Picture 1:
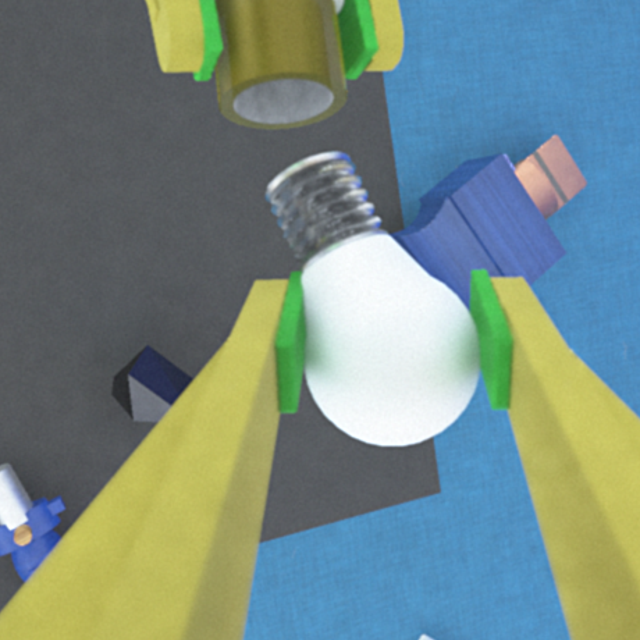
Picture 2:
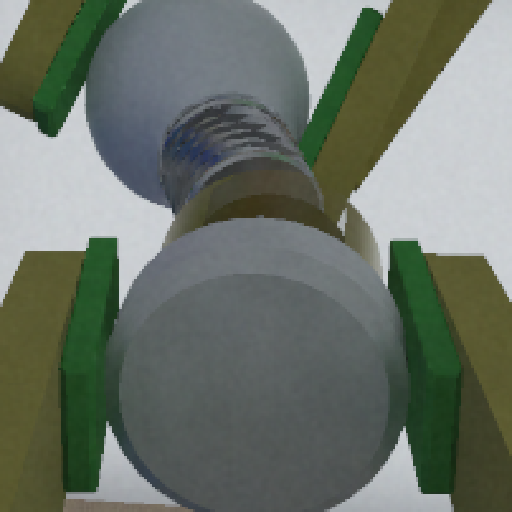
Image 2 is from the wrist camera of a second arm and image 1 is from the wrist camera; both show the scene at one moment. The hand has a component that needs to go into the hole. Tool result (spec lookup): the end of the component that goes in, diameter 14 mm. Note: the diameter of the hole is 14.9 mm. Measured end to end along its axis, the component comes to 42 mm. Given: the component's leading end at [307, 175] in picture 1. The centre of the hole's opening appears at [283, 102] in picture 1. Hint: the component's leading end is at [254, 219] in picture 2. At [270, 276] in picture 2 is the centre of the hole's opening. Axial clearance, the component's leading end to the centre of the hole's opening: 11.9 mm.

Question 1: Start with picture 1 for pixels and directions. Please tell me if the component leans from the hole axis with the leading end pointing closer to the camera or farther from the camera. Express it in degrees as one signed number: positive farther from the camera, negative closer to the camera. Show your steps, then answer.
If it were straight, the component would be seen about 70° from end-on
It's seen about 69° from end-on
Its back end leans 70 - 69 = 1° closer to the camera, so its leading end points farther from the camera
Final answer: 1
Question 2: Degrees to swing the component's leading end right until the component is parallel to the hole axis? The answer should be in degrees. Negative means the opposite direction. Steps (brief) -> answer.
Leading end at [307, 175]
30 mm back along its center line: [393, 359]
If it were straight, that would be at [331, 378]
The difference has a component of 63.9 px right
At about 7.17 px/mm, that's 63.9 / 7.17 = 8.9 mm
Its back end leans asin(8.9 / 30) = 17° that way, so its leading end points left
Final answer: 17
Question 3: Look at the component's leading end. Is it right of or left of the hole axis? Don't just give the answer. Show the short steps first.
Leading end at [307, 175], hole at [283, 102]
Gap along the axis ≈ 11.9 mm
Pushed straight in, it lands at [298, 100]
Its miss has a component of 14.9 px right
Scale that way ≈ 6.7 px/mm
Offset = 14.9 / 6.7 = 2.2 mm
Final answer: Right
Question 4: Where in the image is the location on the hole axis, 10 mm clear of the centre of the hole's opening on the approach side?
[290, 165]
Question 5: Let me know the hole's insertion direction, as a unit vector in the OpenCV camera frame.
[-0.13, -0.97, 0.21]
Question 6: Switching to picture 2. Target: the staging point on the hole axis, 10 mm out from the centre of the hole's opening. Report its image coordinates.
[275, 236]
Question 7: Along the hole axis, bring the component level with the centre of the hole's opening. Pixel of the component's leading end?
[246, 265]
